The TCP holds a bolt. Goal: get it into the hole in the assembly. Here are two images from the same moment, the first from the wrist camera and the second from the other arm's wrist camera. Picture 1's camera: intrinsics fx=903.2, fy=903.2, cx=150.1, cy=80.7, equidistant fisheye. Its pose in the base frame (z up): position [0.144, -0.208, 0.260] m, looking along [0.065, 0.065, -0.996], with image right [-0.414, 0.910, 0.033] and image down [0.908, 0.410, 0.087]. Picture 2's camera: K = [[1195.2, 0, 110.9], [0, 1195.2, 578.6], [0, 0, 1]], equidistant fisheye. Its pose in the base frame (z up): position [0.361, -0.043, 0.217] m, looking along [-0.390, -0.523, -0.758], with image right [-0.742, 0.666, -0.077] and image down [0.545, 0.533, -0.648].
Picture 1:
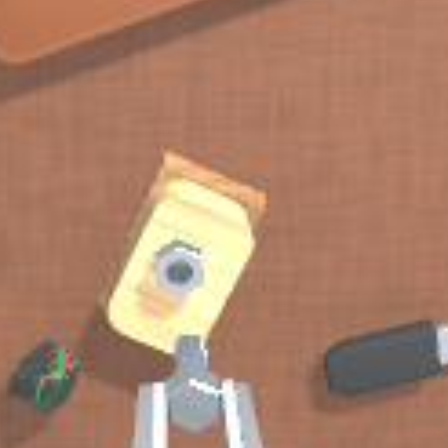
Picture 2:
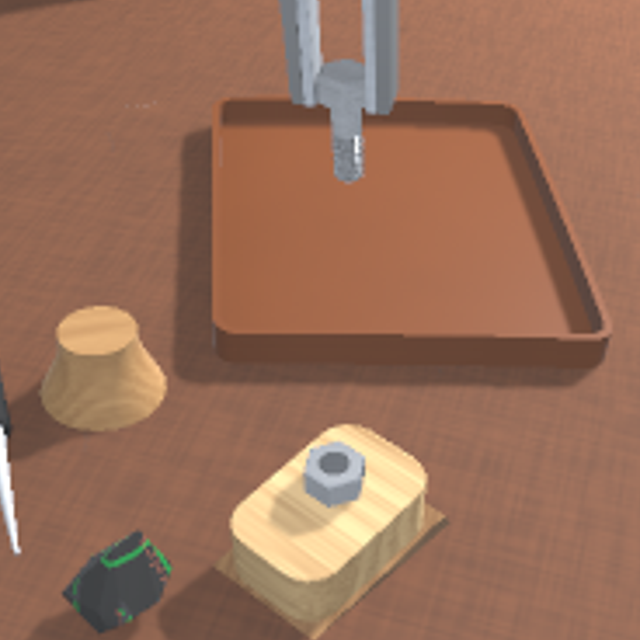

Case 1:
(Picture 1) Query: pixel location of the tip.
(190, 345)

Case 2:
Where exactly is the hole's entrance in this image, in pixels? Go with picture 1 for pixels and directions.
(179, 272)

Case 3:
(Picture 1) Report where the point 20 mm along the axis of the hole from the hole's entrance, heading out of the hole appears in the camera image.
(180, 303)

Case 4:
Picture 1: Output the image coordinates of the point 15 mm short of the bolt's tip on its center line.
(192, 383)

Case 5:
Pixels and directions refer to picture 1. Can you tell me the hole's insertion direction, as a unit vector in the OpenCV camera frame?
[0.01, -0.18, 0.98]

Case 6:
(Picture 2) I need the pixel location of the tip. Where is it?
(348, 174)

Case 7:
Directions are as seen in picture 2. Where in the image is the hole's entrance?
(334, 463)

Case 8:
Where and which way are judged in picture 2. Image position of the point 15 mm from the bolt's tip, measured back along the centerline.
(346, 109)

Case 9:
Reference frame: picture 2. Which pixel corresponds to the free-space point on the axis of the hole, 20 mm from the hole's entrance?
(332, 402)

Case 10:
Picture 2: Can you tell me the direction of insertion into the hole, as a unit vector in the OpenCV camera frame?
[0.16, 0.59, 0.80]

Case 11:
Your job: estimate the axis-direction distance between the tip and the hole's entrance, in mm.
71

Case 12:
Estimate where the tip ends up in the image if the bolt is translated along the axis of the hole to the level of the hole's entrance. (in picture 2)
(353, 420)

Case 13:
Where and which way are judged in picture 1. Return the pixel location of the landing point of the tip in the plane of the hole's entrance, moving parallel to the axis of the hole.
(182, 223)

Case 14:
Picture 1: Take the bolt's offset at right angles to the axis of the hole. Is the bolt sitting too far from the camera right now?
No

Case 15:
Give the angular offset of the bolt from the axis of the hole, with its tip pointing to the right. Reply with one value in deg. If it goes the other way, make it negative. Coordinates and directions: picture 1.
0
